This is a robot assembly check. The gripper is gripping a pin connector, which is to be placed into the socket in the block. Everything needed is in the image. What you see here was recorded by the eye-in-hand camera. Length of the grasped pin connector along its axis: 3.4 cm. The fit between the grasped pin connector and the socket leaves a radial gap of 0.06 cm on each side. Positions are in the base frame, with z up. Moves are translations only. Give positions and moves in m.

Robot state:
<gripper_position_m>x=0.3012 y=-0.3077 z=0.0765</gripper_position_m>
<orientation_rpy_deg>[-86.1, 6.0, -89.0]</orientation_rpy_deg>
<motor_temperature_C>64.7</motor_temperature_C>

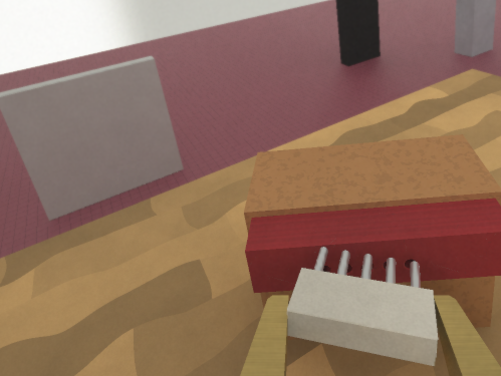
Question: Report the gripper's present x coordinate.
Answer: 0.3012 m
